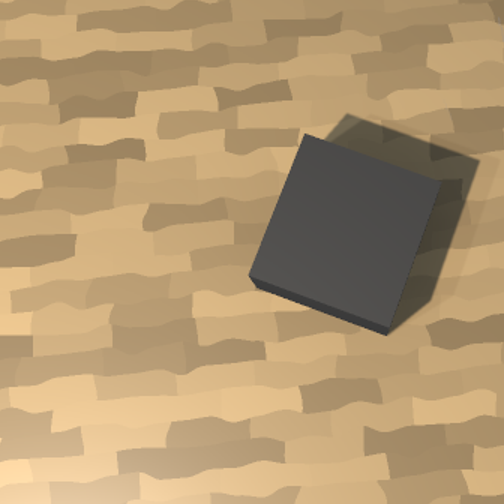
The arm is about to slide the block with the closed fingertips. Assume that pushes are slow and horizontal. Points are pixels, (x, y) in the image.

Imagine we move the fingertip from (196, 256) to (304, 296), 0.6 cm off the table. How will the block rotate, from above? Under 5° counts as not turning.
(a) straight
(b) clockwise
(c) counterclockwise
c
